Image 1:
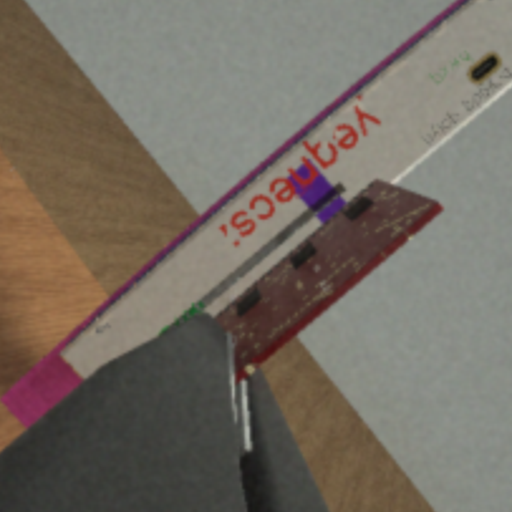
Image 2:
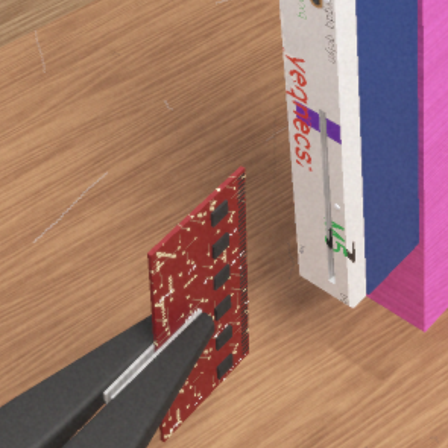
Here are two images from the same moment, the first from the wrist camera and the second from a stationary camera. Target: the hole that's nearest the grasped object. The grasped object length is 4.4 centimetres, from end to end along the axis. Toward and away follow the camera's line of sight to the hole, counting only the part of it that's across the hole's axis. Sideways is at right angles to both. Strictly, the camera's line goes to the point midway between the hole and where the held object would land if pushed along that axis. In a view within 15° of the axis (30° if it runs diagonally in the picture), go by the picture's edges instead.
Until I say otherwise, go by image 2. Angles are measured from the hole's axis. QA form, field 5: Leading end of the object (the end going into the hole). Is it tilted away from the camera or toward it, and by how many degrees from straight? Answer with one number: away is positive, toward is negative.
5.9°
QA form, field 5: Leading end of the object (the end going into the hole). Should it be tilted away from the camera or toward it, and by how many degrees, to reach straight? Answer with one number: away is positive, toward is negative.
-5.9°
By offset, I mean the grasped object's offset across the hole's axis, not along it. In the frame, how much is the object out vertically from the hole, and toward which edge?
3.6 mm, toward the top edge
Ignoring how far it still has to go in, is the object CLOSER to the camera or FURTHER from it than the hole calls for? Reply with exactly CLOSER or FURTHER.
CLOSER
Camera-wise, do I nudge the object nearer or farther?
farther
